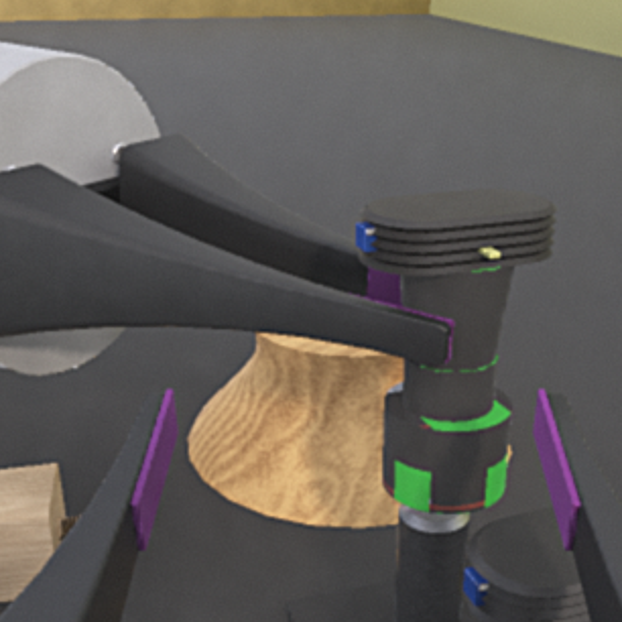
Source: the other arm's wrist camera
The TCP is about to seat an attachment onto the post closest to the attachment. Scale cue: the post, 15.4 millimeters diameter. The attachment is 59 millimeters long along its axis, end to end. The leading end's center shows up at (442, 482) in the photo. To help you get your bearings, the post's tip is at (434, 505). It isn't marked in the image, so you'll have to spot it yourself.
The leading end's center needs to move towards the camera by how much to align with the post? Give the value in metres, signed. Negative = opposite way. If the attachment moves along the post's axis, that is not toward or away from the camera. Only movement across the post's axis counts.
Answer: -0.0023

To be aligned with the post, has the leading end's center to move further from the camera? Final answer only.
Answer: yes

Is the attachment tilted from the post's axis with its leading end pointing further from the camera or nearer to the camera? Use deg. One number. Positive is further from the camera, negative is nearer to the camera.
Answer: -2

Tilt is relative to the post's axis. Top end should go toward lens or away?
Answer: toward

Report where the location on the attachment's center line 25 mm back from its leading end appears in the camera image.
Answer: (449, 372)

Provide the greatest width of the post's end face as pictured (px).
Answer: 56

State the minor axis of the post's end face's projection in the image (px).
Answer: 31

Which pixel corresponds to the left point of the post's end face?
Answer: (406, 503)

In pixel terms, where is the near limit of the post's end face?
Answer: (433, 521)

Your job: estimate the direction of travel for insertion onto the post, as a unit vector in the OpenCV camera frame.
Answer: [-0.02, 0.89, 0.46]

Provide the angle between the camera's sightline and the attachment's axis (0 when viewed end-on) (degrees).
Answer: 60

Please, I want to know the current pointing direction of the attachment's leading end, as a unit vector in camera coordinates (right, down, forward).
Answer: [-0.01, 0.90, 0.43]

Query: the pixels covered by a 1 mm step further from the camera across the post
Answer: 2.6

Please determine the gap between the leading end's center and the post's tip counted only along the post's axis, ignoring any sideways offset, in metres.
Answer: 0.0075

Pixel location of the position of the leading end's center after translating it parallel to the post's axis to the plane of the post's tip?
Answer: (440, 512)
